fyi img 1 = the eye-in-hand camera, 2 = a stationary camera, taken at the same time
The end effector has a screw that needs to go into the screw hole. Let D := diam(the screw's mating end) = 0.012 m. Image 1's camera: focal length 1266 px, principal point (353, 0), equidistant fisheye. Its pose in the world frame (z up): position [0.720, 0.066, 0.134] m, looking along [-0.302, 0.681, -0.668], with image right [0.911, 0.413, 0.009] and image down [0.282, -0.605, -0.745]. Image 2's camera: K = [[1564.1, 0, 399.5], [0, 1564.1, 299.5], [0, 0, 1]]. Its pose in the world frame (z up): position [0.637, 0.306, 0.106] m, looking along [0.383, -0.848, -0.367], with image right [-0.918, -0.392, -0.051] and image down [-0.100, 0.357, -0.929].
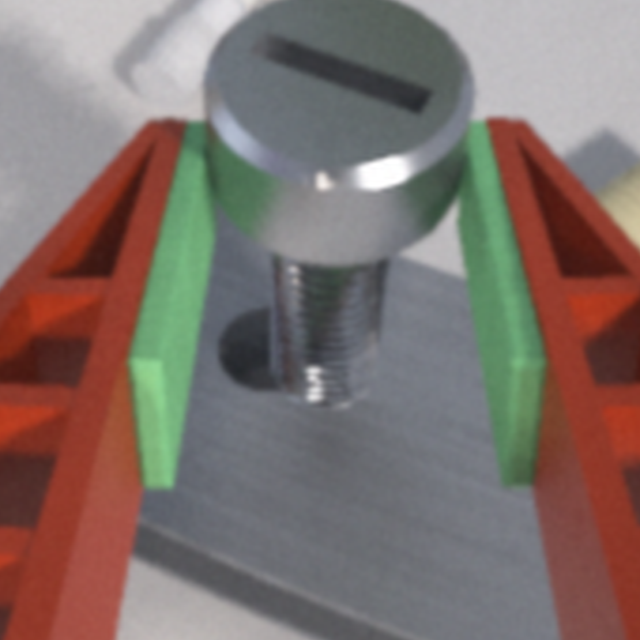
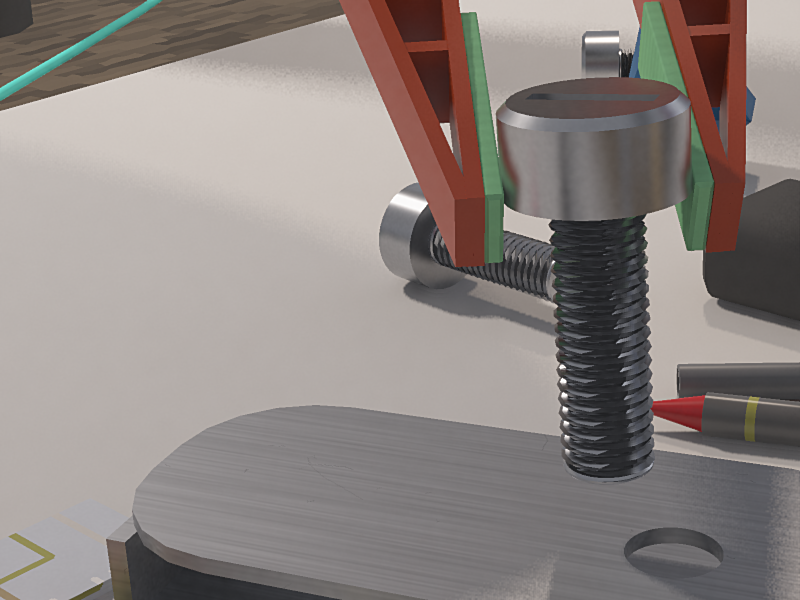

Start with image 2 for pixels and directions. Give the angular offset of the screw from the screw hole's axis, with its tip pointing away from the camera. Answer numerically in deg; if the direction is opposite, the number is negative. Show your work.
Tip at (608, 465)
30 mm back along its center line: (598, 243)
If it were straight, that would be at (607, 244)
The difference has a component of 1.4 px farther from the camera
At about 2.79 px/mm, that's 1.4 / 2.79 = 0.5 mm
Its tail end leans asin(0.5 / 30) = 1° that way, so its tip points closer to the camera
Answer: -1
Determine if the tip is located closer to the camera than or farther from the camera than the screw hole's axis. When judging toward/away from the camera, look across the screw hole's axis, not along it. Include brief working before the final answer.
Image 2: tip at (608, 465), screw hole at (673, 552)
Image 1: tip at (324, 366), screw hole at (268, 349)
Let g be the gap along the axis, d the offset away from image 2's camera, and s the offset to the right in image 2
s ≈ -8.2 mm
In image 2 it looks 10.6 mm out along the axis: 0.86 g + 0.51 d + 0.01 s = 10.6
In image 1 it looks -2.5 mm out along the axis: 0.54 g - 0.81 d + 0.23 s = -2.5
Solving: g = 8.6 mm, d = 6.5 mm
Answer: Farther
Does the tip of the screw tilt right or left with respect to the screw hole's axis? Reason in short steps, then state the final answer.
Tip at (608, 465)
30 mm back along its center line: (598, 243)
If it were straight, that would be at (607, 244)
The difference has a component of 9.5 px left
At about 8.32 px/mm, that's 9.5 / 8.32 = 1.1 mm
Its tail end leans asin(1.1 / 30) = 2° that way, so its tip points right
Answer: Right
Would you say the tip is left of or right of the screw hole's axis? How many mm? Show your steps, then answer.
Tip at (608, 465), screw hole at (673, 552)
Gap along the axis ≈ 8.6 mm
Pushed straight in, it lands at (608, 524)
Its miss has a component of 65.1 px left
Scale that way ≈ 7.92 px/mm
Offset = 65.1 / 7.92 = 8.2 mm
Answer: Left, 8.2 mm
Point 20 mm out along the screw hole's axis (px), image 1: (260, 251)
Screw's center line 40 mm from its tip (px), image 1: (336, 135)
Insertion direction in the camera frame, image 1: [-0.01, 0.74, 0.67]
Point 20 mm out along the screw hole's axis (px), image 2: (675, 408)
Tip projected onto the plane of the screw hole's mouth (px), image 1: (325, 404)
